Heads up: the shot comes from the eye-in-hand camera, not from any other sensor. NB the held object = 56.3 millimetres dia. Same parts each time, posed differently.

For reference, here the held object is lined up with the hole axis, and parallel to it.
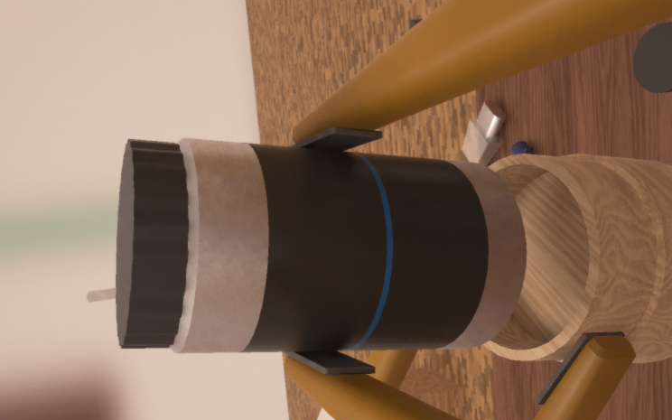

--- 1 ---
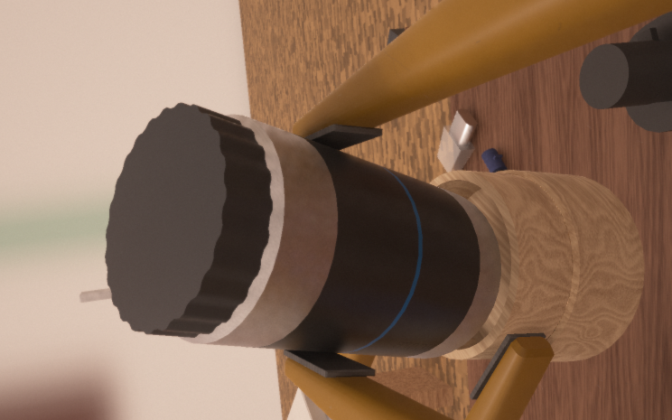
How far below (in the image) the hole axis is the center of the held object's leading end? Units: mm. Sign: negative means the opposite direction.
3

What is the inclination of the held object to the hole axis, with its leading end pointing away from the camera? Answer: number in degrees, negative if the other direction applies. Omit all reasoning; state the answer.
21

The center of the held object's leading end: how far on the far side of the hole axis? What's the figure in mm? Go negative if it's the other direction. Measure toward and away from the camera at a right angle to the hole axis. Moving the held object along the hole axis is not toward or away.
-1
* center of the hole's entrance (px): (449, 264)

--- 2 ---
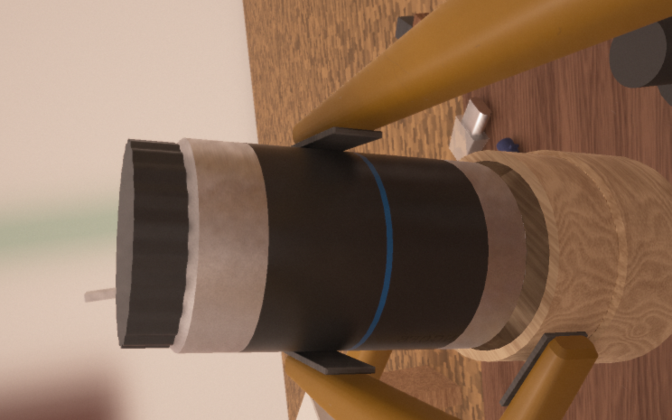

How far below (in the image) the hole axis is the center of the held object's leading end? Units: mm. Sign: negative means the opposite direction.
0

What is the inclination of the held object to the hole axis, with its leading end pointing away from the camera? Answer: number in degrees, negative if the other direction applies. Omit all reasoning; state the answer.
0

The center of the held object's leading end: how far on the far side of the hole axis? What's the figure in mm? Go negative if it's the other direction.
0
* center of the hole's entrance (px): (475, 255)
